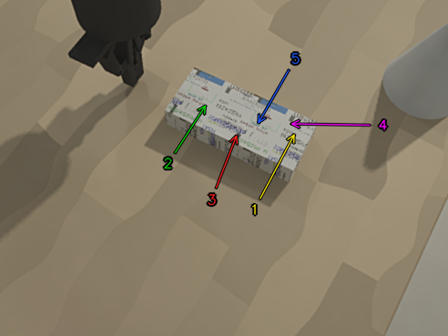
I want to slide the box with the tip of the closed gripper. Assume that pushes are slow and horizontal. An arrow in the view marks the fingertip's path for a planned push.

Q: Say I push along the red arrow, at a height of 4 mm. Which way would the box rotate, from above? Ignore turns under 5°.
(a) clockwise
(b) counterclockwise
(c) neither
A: c
